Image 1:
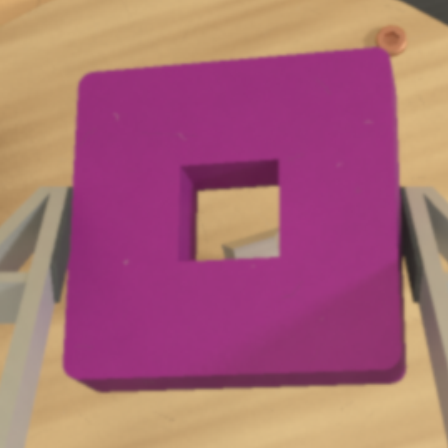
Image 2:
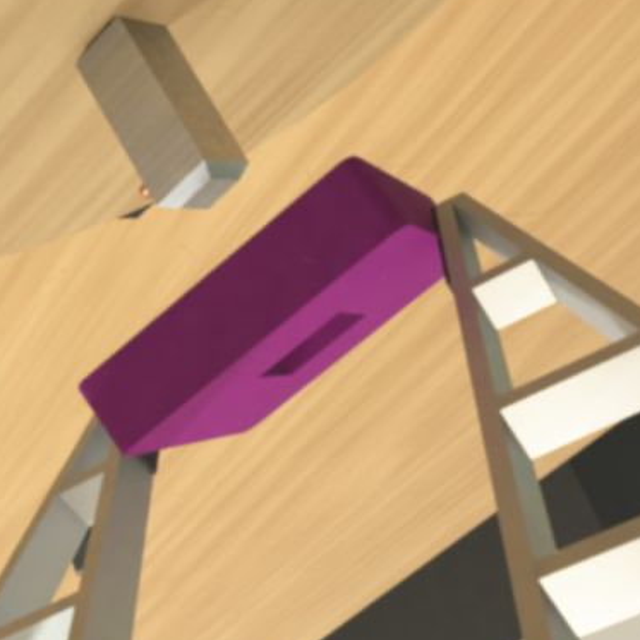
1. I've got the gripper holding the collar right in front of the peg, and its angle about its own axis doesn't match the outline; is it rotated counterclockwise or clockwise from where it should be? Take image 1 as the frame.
It's rotated 15° clockwise from where it should be.
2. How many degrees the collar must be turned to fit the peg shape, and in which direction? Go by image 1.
15° counterclockwise
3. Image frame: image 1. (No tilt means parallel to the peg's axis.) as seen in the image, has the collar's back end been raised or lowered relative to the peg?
it's been raised.
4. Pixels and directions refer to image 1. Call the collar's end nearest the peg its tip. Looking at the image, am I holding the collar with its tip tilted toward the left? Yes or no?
No
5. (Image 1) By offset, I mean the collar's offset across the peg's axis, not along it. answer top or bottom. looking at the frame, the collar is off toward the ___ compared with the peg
top
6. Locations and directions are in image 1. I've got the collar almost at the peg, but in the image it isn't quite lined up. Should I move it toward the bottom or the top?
bottom
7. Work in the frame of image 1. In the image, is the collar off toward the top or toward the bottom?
Top
